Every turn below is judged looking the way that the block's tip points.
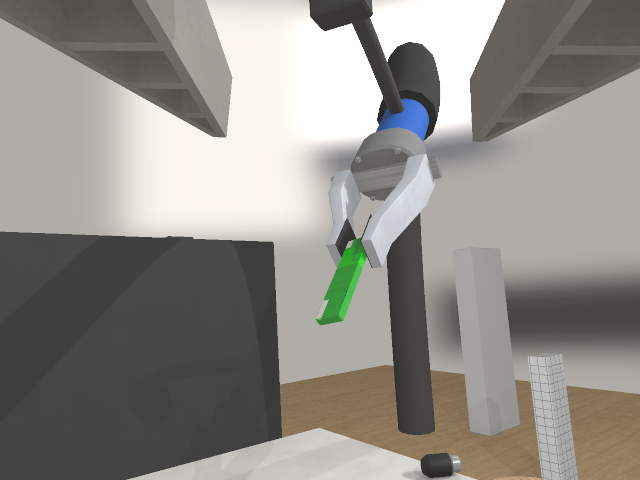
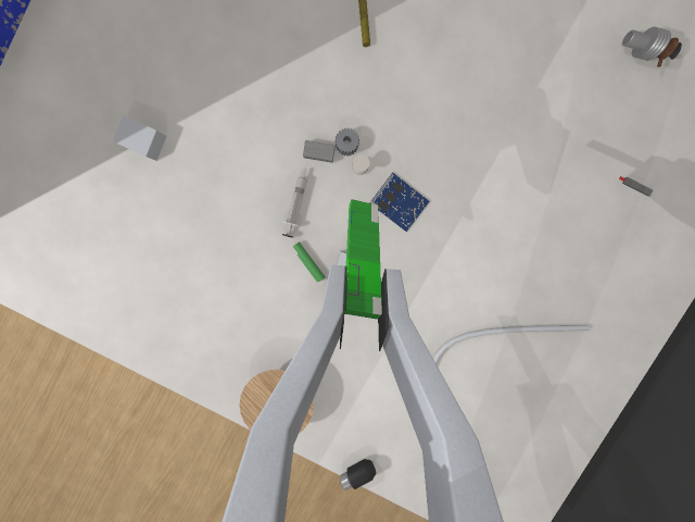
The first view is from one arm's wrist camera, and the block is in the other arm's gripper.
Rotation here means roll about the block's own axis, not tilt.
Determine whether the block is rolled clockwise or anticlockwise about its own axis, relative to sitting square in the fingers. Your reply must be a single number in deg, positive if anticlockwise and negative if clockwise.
-11
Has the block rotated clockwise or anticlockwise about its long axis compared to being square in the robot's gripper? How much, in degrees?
11° clockwise
